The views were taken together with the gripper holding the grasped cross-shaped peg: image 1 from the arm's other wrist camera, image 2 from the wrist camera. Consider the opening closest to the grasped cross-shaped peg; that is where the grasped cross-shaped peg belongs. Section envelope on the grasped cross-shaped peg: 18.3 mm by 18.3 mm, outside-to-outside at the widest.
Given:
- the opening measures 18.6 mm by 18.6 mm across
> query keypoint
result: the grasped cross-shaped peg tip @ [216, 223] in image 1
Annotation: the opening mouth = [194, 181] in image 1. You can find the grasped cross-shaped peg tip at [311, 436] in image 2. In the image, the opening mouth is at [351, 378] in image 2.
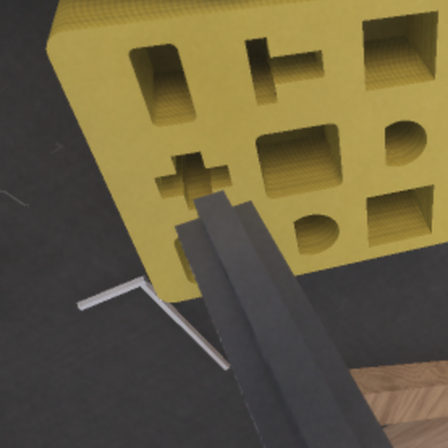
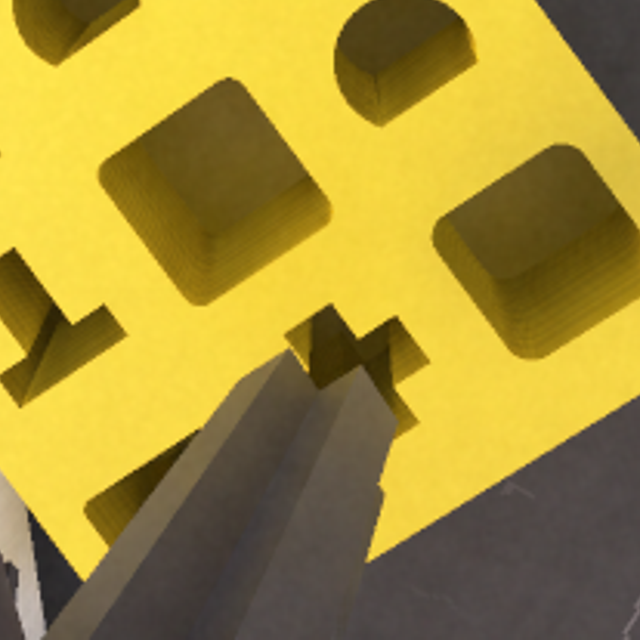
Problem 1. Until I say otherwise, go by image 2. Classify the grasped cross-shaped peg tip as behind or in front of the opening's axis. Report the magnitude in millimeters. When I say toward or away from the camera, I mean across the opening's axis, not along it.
2.5 mm in front
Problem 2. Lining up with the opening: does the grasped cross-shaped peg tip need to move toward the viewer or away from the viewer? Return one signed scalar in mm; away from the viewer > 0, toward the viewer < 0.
2.5
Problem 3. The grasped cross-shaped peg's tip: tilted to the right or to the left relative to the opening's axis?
right
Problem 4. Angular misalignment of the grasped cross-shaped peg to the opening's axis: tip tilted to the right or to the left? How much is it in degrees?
8 deg right
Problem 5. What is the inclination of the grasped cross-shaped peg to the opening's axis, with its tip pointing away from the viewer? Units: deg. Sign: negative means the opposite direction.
10
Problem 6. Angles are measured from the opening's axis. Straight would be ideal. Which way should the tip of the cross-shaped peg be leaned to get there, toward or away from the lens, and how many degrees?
Toward the lens, 10°
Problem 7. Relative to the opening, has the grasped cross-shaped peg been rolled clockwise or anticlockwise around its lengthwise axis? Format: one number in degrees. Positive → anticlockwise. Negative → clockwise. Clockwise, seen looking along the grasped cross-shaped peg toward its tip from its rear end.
0
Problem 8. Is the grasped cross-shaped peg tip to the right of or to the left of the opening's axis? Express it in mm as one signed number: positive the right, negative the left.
-4.8
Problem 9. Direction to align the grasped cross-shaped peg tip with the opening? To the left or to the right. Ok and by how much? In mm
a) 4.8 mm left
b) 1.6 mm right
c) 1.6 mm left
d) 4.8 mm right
d
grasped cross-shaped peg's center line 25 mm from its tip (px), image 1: [251, 294]
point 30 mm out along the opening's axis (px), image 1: [200, 262]
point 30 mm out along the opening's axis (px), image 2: [356, 503]
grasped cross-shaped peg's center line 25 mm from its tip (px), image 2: [273, 511]
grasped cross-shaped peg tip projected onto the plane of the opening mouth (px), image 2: [312, 358]
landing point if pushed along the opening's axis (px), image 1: [211, 171]
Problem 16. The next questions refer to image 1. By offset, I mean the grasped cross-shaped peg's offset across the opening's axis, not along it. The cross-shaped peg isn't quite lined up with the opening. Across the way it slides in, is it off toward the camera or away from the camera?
toward
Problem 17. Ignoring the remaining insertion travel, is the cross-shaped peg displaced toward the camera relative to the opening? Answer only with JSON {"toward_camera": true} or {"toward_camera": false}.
{"toward_camera": true}
